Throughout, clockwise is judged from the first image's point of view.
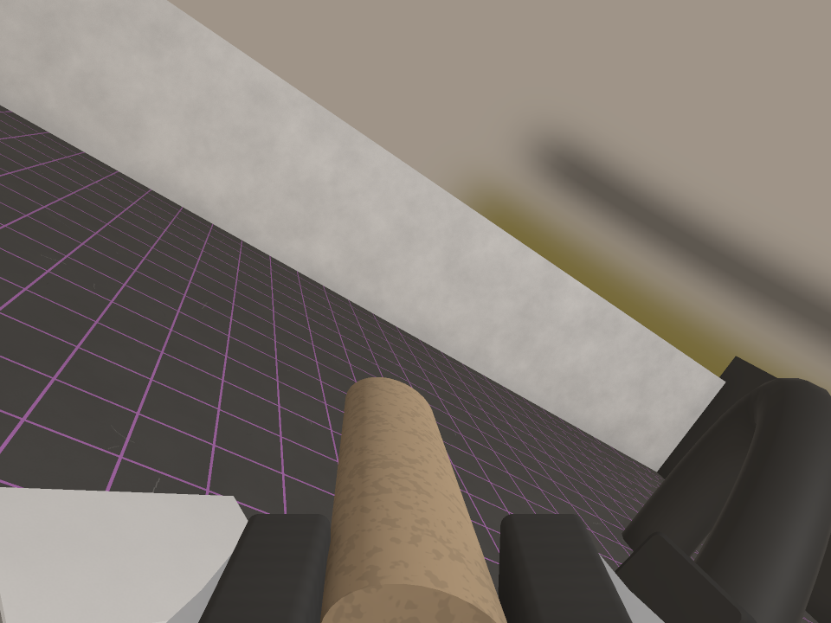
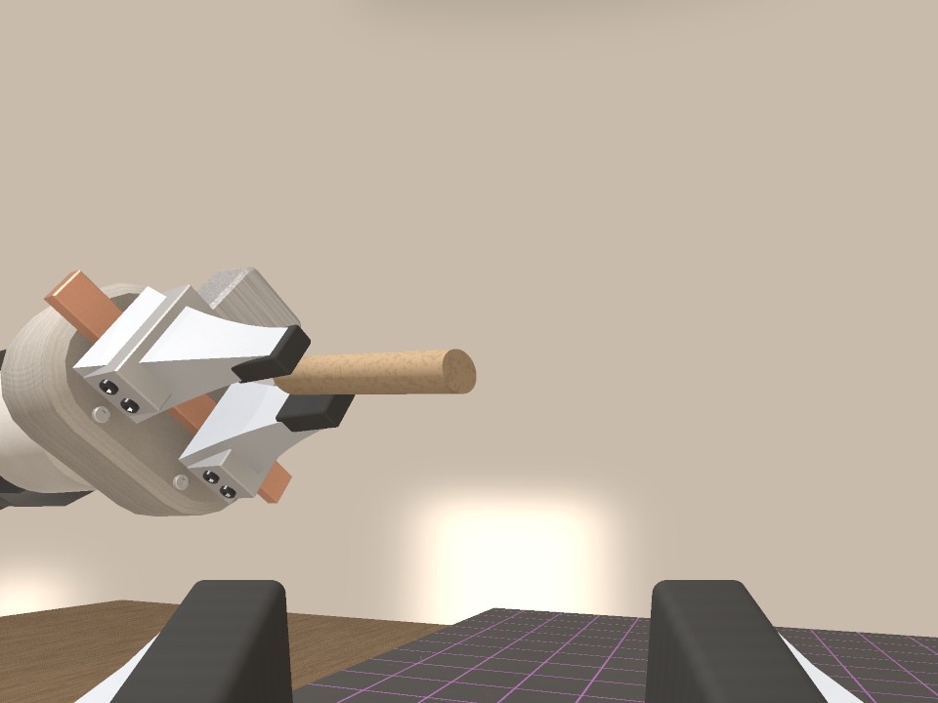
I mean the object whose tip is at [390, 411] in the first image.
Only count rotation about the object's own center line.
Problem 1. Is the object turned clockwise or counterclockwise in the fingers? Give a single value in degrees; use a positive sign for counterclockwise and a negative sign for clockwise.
-28
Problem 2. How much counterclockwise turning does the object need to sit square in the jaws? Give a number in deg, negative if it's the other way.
28
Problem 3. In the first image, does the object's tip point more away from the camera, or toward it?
Away
